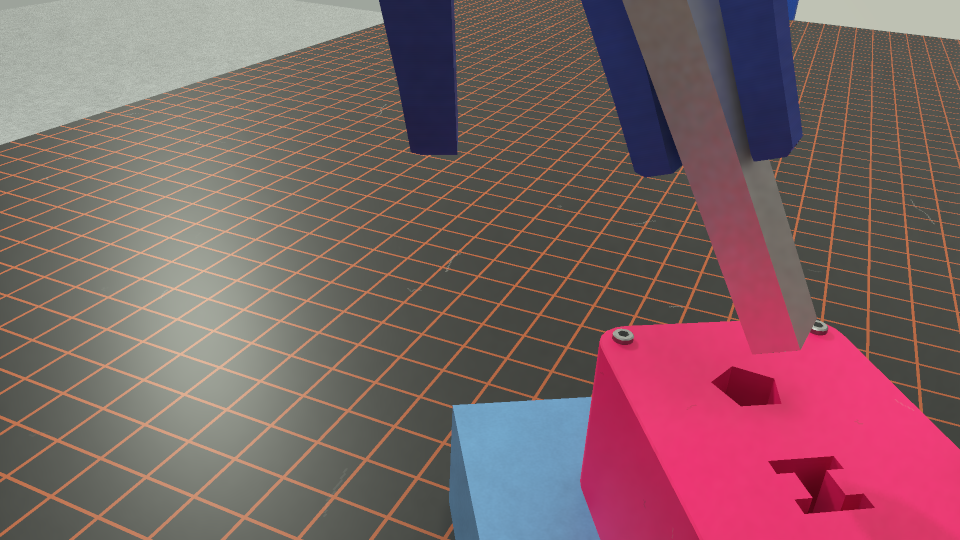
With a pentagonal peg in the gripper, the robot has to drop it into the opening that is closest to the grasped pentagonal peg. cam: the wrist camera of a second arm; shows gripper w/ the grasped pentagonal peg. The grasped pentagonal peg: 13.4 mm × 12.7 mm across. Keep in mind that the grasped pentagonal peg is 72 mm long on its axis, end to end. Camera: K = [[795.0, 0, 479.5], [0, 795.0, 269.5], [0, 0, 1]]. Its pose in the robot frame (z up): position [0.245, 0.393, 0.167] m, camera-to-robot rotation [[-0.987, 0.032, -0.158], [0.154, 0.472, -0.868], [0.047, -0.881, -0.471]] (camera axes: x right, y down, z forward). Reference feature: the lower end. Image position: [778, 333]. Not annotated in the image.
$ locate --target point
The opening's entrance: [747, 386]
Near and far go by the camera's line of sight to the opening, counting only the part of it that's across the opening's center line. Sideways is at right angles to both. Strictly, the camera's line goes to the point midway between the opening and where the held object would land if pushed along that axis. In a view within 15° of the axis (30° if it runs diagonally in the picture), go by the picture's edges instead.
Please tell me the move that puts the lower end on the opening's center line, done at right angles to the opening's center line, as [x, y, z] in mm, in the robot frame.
[-0.1, -5.5, 0.0]
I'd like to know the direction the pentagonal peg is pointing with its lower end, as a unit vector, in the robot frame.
[-0.47, 0.00, -0.88]
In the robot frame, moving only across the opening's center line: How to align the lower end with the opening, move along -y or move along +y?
-y
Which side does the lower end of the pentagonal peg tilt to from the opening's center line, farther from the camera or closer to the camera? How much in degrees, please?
farther, 16.6°
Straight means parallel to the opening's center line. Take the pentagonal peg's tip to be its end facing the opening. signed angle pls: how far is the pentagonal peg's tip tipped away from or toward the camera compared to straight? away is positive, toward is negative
+16.6°
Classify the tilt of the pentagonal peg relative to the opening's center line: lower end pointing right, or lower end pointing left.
right
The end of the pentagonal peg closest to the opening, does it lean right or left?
It leans right.
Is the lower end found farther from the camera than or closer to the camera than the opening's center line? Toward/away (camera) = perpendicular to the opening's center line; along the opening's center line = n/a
closer
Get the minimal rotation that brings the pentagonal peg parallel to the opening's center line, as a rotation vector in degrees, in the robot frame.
[0, -28, 0]
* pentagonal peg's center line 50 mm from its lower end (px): [699, 96]
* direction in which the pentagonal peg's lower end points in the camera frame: [0.43, 0.76, 0.49]
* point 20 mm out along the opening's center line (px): [769, 300]
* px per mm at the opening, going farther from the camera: 2.8
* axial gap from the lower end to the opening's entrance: 16 mm
